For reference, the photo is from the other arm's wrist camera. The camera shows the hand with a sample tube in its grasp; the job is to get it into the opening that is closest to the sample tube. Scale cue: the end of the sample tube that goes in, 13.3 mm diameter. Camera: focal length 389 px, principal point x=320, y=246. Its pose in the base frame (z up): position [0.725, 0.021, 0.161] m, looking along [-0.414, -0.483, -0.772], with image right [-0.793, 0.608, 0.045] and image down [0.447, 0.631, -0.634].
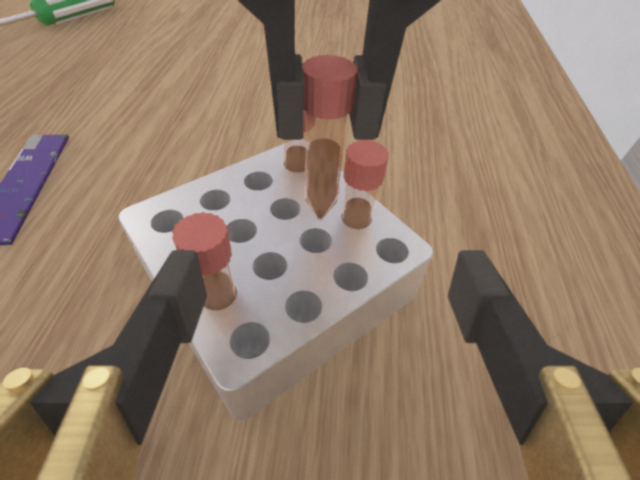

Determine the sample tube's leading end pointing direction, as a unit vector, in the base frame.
[0.00, 0.00, -1.00]
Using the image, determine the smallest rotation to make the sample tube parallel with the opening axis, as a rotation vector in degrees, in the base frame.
[0, 0, 0]
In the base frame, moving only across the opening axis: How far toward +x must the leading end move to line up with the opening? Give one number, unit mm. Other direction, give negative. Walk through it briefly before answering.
Move to the right ≈ -1.3 mm, along [-0.77, 0.64, 0.00]
Move away from the viewer ≈ -6.5 mm, along [-0.64, -0.77, 0.00]
x: -1.3 × -0.77 + -6.5 × -0.64 = 5.2 mm
Answer: 5.2
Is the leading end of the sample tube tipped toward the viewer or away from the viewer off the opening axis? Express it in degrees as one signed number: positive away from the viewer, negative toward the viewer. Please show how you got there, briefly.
Leading end at x=320, y=217
50 mm back along its center line: x=326, y=112
If it were straight, that would be at x=326, y=112
The difference has a component of 0.0 px away from the viewer
At about 1.68 px/mm, that's 0.0 / 1.68 = 0.0 mm
Its top leans asin(0.0 / 50) = 0° that way
Answer: 0
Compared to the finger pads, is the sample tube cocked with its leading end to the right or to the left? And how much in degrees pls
0°
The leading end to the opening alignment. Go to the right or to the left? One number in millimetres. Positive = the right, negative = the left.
-1.3
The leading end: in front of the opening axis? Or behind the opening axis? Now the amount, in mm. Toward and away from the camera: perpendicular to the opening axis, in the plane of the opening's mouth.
behind, 6.5 mm
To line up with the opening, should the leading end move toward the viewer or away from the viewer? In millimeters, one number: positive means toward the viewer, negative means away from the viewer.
6.5
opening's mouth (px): x=315, y=240
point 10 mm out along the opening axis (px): x=316, y=224
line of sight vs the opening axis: 40°
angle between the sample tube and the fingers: 0°
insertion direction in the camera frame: [-0.05, 0.63, 0.77]
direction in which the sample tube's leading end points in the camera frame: [-0.05, 0.63, 0.77]
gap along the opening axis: 7.5 mm
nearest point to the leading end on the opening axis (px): x=316, y=228
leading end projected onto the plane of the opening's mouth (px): x=319, y=229
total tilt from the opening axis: 0°
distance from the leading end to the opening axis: 6.6 mm
